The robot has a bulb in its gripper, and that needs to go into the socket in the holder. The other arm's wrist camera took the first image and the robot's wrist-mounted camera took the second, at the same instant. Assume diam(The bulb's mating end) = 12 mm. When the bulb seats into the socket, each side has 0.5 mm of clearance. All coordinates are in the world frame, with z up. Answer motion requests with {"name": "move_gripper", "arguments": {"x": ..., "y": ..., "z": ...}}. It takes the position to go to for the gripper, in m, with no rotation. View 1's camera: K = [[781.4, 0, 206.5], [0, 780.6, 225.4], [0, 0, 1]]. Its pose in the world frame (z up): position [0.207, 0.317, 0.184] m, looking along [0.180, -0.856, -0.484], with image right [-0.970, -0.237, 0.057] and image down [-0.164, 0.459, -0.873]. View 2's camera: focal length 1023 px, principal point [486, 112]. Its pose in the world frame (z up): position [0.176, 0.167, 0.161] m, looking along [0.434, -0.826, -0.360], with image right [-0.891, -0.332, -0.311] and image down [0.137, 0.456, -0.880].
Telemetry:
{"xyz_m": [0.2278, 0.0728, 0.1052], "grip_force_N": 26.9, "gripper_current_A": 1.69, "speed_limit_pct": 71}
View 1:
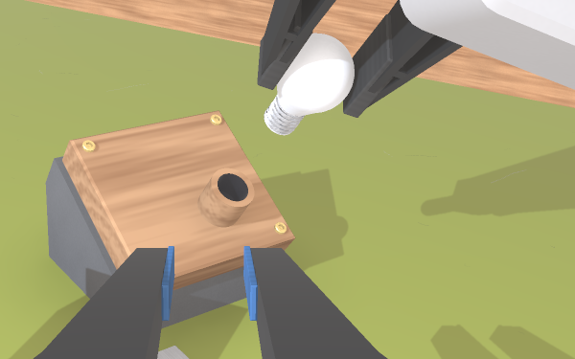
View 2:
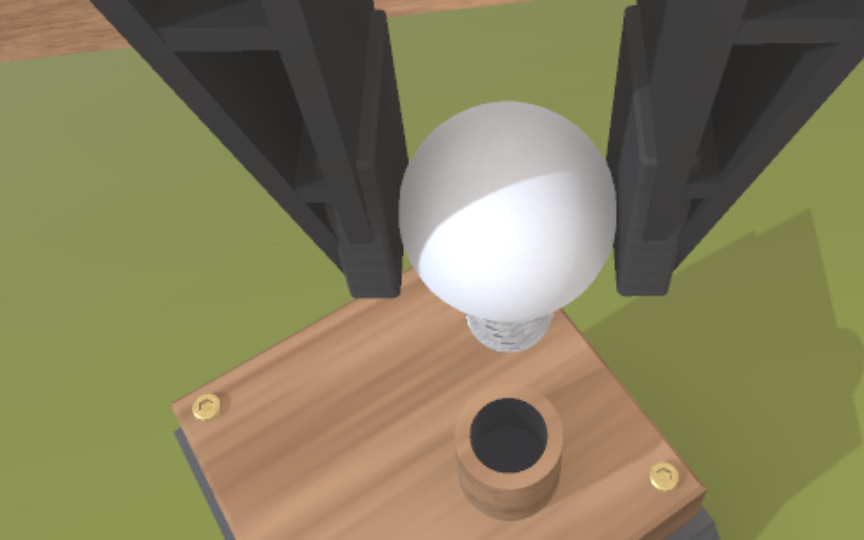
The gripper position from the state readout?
[0.2278, 0.0728, 0.1052]
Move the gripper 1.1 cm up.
{"name": "move_gripper", "arguments": {"x": 0.2278, "y": 0.0728, "z": 0.1162}}
